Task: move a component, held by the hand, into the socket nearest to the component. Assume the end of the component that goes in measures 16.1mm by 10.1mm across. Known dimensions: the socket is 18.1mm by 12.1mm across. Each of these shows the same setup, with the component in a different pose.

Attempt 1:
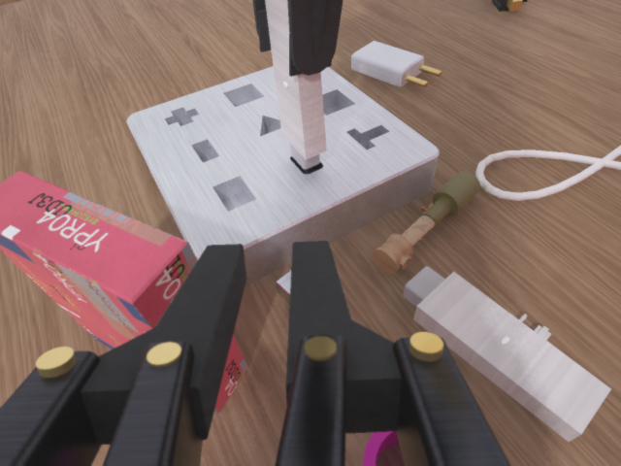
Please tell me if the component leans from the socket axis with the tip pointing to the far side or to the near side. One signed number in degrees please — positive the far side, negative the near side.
0
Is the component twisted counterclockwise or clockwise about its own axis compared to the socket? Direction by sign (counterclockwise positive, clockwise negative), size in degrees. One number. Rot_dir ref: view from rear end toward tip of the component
0
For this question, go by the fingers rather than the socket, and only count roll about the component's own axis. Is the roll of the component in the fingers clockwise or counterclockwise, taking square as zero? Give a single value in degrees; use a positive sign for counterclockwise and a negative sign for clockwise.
-2
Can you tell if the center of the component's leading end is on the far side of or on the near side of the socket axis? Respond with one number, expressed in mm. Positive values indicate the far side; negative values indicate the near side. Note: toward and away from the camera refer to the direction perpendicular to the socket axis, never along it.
0.9
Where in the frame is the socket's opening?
[306, 161]

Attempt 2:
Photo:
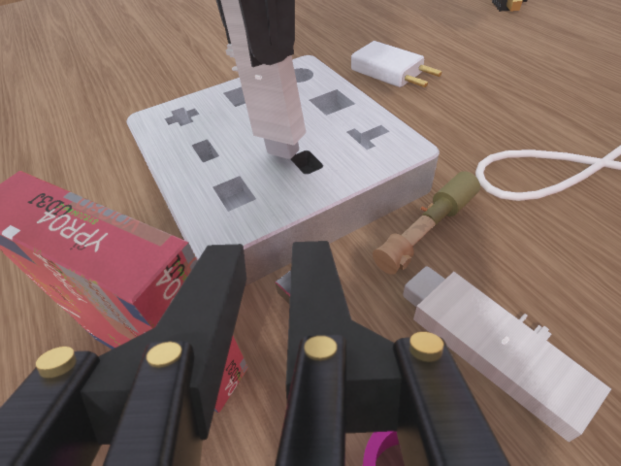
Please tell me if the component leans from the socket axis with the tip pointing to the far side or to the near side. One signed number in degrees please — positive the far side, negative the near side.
-4
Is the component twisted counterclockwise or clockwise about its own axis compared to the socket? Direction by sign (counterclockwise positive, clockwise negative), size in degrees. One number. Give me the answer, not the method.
29
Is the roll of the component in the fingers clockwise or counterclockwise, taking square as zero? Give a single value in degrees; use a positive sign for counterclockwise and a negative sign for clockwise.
30
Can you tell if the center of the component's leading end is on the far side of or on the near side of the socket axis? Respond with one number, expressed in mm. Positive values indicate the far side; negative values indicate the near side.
8.1
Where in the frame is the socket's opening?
[306, 161]

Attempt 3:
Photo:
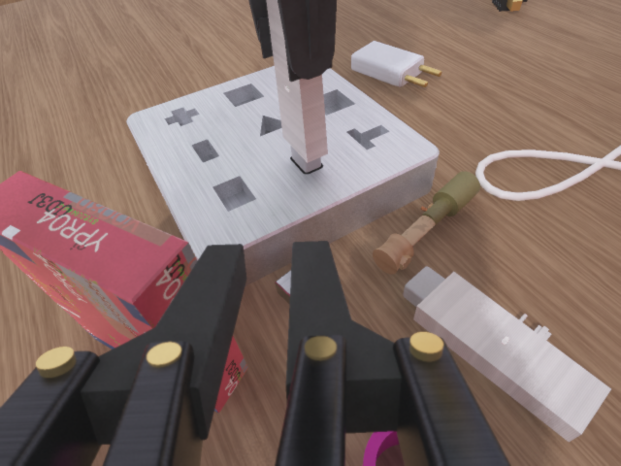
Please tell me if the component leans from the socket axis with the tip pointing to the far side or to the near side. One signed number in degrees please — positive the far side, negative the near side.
0
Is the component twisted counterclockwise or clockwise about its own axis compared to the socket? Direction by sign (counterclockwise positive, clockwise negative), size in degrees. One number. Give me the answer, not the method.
0
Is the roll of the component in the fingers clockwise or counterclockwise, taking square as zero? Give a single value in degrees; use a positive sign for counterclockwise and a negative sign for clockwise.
0
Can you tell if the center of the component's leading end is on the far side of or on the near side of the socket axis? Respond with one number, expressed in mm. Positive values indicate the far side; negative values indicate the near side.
0.0
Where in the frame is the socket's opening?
[306, 161]

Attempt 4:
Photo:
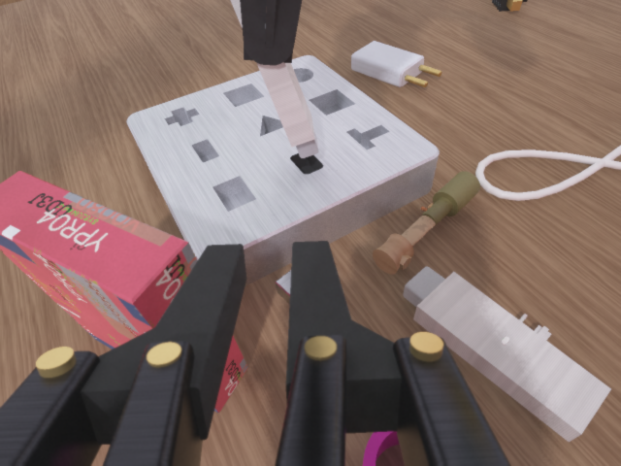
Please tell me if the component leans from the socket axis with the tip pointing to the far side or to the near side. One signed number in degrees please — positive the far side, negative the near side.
-8
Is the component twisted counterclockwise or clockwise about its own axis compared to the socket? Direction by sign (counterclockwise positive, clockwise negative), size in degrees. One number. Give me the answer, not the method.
-25
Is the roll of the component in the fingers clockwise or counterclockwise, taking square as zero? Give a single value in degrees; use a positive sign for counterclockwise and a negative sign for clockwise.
3
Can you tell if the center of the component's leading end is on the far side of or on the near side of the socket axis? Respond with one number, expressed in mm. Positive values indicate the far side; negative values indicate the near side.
1.1
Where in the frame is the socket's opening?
[306, 161]

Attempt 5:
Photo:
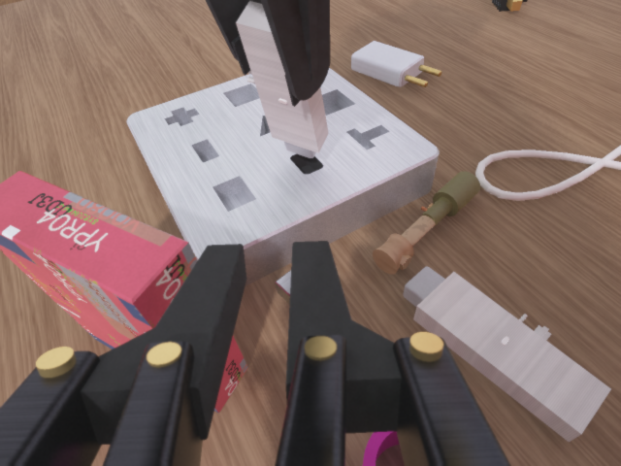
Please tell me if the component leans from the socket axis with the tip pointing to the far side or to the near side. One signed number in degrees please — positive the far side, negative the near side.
21
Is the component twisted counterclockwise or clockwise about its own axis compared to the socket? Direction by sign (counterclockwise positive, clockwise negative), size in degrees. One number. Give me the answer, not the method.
34
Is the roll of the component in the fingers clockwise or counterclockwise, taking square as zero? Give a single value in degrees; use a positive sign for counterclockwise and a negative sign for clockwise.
15
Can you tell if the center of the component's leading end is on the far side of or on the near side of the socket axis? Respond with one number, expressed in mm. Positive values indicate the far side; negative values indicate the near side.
2.3
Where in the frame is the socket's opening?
[306, 161]
